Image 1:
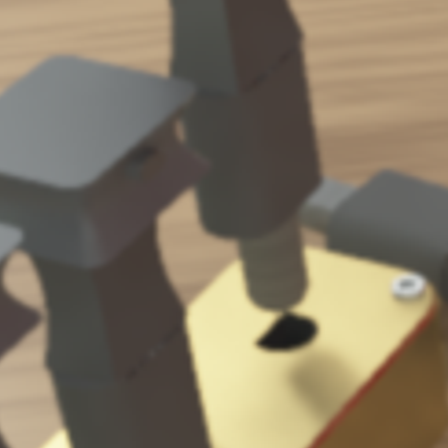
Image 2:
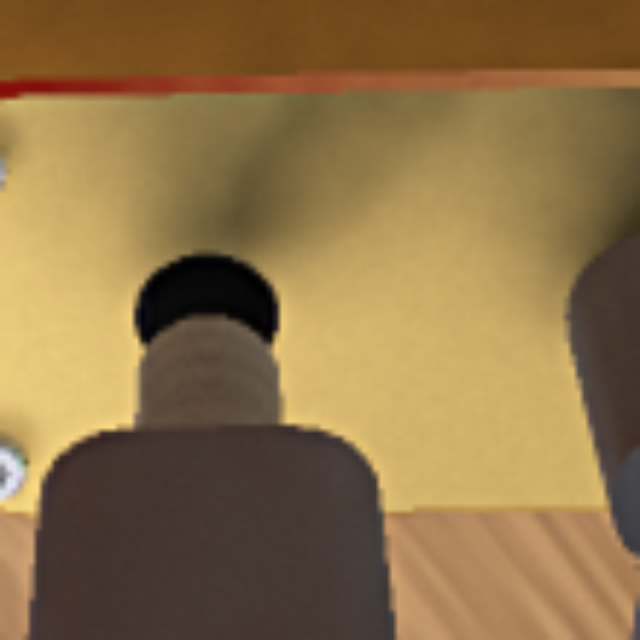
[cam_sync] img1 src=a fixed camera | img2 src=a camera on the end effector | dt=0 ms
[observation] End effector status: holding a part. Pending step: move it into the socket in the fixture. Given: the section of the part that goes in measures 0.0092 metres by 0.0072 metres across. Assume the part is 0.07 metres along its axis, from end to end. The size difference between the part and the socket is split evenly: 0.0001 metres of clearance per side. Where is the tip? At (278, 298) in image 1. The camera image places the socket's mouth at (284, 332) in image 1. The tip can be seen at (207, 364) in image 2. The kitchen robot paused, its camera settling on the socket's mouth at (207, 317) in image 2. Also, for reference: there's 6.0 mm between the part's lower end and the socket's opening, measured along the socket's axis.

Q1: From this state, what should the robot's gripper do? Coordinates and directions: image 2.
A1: It's lined up and straight, so push it straight in.

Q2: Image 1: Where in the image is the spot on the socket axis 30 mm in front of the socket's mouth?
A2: (253, 151)

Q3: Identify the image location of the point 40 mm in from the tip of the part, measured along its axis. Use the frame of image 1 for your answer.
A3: (235, 45)

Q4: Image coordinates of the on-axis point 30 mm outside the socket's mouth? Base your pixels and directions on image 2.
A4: (211, 586)

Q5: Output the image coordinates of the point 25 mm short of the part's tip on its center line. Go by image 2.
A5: (211, 596)

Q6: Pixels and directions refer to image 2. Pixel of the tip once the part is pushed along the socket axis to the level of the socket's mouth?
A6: (207, 317)

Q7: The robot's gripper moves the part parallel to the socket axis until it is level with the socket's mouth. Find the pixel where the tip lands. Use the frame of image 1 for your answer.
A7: (284, 332)
